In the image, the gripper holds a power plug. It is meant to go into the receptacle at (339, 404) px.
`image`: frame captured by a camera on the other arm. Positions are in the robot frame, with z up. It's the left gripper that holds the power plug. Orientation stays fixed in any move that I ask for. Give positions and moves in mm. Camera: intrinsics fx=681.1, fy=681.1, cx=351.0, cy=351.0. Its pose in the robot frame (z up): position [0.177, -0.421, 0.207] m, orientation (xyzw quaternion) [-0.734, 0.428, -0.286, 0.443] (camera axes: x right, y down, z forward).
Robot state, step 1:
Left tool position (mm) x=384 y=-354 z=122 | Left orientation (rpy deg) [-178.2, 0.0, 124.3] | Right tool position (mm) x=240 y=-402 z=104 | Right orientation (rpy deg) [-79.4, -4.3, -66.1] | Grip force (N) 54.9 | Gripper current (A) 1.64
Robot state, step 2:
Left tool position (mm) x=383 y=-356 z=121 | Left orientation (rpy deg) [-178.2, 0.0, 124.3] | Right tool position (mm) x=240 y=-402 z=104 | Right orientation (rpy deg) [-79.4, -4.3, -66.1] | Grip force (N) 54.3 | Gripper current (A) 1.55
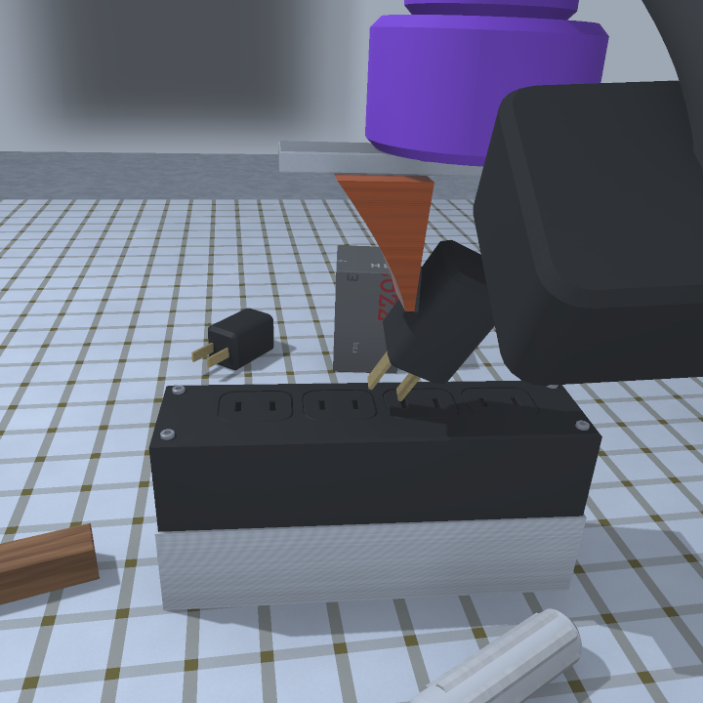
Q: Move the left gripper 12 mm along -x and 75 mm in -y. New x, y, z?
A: x=371 y=-431 z=121
